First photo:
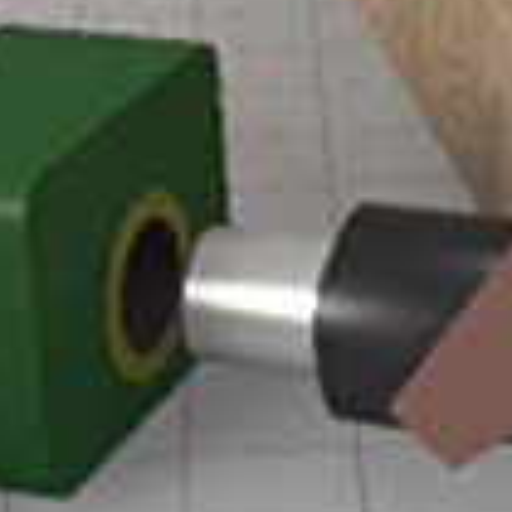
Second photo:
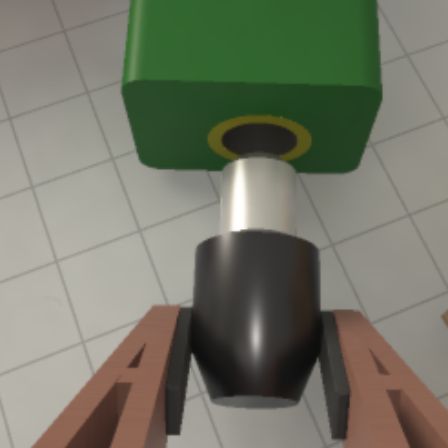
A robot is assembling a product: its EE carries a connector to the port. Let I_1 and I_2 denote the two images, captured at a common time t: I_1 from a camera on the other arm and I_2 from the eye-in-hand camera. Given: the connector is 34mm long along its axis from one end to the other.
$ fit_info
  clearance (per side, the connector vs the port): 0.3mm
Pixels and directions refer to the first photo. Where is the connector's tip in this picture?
(193, 290)

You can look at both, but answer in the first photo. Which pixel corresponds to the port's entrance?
(149, 285)

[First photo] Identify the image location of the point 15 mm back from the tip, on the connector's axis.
(369, 313)

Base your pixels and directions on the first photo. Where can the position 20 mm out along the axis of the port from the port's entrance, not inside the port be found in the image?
(383, 315)

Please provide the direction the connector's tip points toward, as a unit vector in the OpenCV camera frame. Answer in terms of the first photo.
[-0.94, -0.11, 0.33]

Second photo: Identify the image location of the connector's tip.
(259, 163)

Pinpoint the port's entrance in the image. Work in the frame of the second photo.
(259, 141)

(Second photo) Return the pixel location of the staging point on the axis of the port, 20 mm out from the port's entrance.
(257, 268)

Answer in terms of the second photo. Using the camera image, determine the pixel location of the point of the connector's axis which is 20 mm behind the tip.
(256, 294)

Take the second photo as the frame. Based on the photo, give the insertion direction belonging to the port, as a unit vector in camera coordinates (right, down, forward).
[0.02, -0.92, 0.39]

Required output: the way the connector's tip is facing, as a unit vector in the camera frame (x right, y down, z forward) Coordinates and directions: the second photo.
[0.02, -0.92, 0.39]

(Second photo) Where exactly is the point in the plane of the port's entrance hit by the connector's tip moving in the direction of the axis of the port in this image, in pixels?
(259, 141)

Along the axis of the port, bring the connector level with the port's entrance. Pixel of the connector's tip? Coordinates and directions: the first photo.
(150, 285)

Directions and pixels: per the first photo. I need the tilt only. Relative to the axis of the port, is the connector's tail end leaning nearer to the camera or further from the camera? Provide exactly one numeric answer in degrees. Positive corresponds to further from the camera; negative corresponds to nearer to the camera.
0.0
